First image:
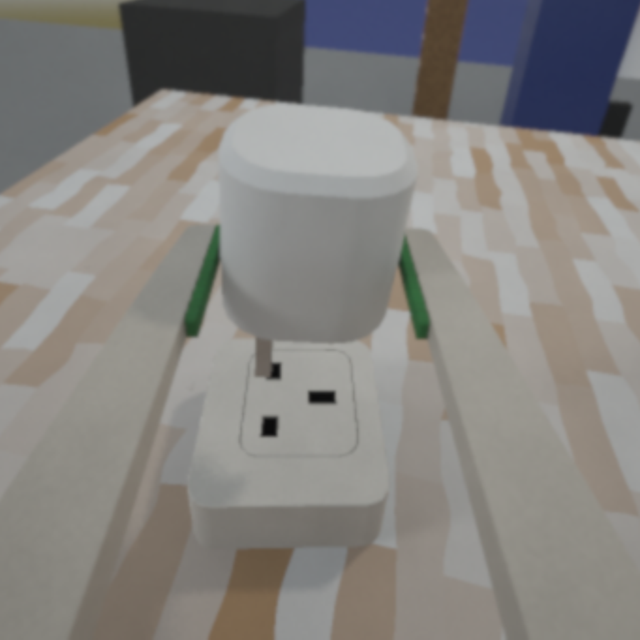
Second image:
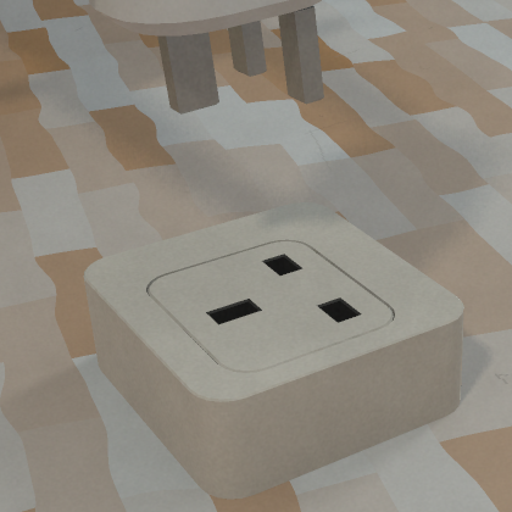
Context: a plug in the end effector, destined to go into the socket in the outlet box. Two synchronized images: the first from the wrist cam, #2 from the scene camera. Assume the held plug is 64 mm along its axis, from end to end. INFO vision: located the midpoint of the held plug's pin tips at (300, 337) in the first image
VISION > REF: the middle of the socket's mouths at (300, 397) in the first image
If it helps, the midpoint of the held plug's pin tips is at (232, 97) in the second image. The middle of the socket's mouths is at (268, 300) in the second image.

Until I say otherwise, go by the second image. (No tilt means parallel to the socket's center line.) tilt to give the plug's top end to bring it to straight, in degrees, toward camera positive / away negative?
+2°
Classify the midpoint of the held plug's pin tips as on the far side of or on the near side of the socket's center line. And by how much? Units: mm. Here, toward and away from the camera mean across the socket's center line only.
Far side, 9.3 mm
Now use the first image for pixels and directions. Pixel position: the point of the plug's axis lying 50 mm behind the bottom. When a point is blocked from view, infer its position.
(315, 189)
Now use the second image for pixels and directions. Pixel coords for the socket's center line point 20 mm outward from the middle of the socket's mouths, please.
(261, 207)
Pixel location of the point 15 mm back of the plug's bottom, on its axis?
(219, 15)
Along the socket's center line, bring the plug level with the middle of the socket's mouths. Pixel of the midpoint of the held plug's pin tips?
(246, 278)
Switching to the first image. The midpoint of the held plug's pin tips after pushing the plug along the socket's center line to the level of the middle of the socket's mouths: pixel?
(297, 423)
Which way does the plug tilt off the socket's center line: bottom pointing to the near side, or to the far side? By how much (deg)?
Far side, 4°
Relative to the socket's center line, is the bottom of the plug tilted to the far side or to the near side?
Far side
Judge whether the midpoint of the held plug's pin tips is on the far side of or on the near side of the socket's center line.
Near side
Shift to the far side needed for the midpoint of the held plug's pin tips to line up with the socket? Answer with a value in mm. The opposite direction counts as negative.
10.1
